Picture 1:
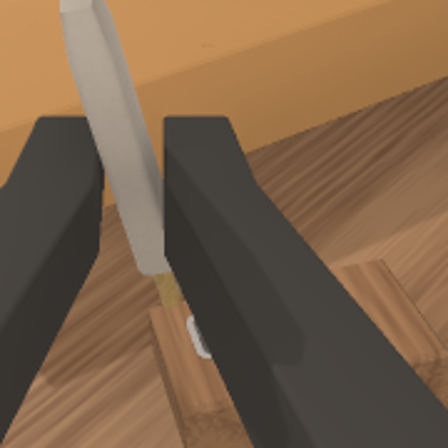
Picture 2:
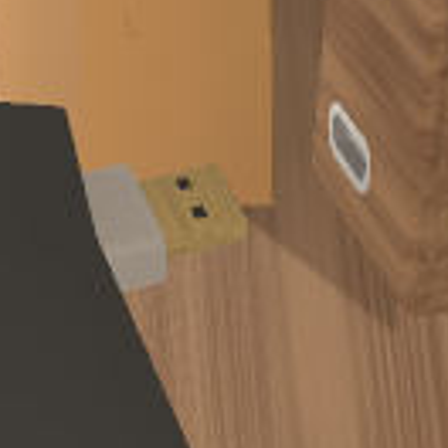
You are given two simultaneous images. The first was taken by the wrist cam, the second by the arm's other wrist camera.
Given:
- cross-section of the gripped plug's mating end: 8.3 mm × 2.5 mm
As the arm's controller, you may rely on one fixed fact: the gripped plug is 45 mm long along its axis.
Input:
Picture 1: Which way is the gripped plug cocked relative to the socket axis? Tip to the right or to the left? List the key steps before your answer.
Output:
Tip at (171, 286)
30 mm back along its center line: (111, 103)
If it were straight, that would be at (145, 80)
The difference has a component of 34.8 px to the left
At about 8.41 px/mm, that's 34.8 / 8.41 = 4.1 mm
Its back end leans asin(4.1 / 30) = 8° that way, so its tip points to the right
Answer: right
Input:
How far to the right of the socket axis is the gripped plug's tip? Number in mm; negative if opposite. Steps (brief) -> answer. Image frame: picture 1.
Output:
Tip at (171, 286), socket at (207, 334)
Gap along the axis ≈ 9.2 mm
Pushed straight in, it lands at (178, 343)
Its miss has a component of 30.5 px to the left
Scale that way ≈ 7.38 px/mm
Offset = 30.5 / 7.38 = 4.1 mm
Answer: -4.1
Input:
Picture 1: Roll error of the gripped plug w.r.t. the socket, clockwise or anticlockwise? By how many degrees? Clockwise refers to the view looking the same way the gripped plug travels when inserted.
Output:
11° clockwise
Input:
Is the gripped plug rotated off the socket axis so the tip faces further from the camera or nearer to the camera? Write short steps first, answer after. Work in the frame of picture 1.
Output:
If it were straight, the gripped plug would be seen about 55° from end-on
It's seen about 48° from end-on
Its back end leans 55 - 48 = 7° nearer to the camera, so its tip points further from the camera
Answer: further
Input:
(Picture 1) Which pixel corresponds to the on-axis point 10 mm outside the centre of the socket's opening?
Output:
(201, 273)
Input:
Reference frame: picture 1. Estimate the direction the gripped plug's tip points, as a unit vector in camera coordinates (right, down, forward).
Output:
[0.24, 0.82, 0.52]
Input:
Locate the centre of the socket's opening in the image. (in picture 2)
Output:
(349, 146)
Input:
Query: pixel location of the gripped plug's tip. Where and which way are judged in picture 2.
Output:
(231, 200)
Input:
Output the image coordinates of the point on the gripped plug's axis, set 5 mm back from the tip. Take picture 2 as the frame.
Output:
(171, 214)
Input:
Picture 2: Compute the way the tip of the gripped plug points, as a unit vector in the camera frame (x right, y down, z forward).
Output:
[0.97, -0.21, 0.12]
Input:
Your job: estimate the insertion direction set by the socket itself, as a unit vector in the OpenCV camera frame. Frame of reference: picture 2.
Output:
[1.00, -0.02, 0.07]
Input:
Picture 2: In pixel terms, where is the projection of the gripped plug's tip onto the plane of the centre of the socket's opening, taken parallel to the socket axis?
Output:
(345, 196)
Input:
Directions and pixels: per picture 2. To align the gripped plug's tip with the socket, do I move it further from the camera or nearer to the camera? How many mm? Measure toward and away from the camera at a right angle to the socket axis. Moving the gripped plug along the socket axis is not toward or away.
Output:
1.7 mm nearer
